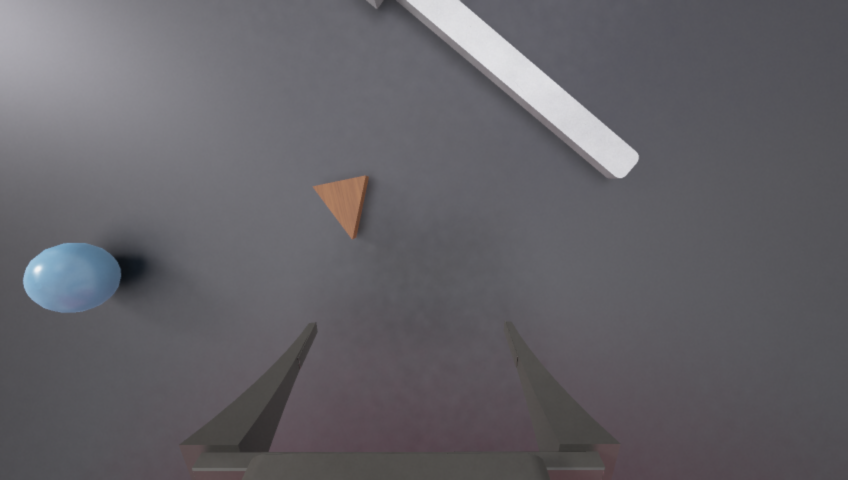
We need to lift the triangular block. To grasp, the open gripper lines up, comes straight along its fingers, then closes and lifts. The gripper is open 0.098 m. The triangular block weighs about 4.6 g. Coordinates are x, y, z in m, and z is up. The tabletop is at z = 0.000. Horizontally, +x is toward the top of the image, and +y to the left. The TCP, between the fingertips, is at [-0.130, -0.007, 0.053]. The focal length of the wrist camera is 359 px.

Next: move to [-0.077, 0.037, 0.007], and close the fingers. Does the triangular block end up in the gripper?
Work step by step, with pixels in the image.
Open fingertips: [267, 220] and [421, 219]
Their height above the table: 0.007 m
Way in: clear.
The fingers overlap it by 0.006 m from their tips.
Width at the pads: 0.013 m
Once gripped, the pads press on it about 25° from head-on.
Weight: about 4.6 g
Center of mass: [345, 200]
The pads can hold that.
Answer: Yes

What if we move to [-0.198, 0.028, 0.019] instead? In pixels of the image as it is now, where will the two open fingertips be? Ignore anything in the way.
[282, 409] and [434, 409]

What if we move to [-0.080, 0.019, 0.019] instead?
[287, 226] and [450, 224]
